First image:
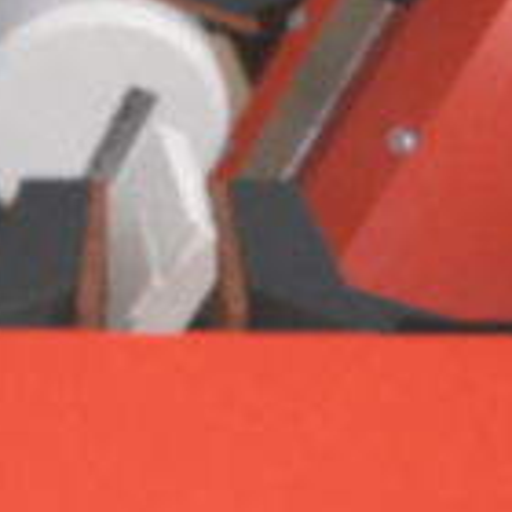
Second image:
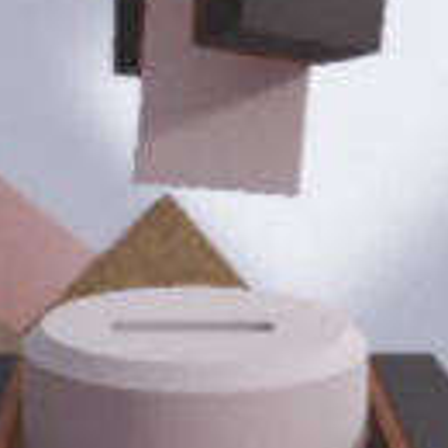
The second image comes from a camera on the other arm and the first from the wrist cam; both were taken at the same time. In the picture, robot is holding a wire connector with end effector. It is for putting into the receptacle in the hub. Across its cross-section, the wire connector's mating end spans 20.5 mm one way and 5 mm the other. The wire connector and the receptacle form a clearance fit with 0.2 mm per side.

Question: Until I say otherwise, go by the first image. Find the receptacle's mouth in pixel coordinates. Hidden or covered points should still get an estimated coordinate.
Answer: (117, 141)
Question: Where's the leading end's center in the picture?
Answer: (135, 184)
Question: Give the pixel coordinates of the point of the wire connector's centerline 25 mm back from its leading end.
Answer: (162, 287)
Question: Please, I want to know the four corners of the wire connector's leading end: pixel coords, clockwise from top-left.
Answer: (156, 120), (185, 135), (115, 245), (86, 233)
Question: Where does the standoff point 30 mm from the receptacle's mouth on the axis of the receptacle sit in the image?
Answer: (134, 257)
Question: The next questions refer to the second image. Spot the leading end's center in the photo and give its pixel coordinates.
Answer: (216, 189)
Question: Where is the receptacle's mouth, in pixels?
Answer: (190, 325)
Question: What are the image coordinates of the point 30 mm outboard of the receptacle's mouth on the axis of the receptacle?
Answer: (190, 83)
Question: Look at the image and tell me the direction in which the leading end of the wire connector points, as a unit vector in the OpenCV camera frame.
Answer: [-0.08, 1.00, 0.06]
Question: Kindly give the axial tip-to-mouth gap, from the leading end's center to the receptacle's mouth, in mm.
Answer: 17 mm
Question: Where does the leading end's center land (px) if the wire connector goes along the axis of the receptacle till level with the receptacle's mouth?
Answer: (216, 325)
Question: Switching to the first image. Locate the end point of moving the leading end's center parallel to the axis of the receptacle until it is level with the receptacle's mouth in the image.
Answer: (126, 125)
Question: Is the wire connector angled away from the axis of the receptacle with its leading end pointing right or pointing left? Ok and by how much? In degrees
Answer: Left, 3°
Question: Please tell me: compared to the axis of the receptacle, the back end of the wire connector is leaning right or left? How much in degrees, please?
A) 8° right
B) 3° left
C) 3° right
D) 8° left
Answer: C
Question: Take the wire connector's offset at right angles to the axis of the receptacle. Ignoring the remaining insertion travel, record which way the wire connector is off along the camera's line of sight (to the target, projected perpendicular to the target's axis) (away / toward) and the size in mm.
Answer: Toward, 3 mm
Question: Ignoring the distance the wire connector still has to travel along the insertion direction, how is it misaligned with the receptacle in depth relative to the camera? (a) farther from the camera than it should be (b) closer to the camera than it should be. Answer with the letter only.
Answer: b
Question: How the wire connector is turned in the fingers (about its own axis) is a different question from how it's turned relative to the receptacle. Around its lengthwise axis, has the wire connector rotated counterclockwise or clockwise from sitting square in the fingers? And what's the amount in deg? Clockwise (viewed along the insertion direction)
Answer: Clockwise, 30°
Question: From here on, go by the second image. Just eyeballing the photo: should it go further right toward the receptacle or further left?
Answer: It should go further left.
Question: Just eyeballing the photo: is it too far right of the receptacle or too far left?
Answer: It's too far right.
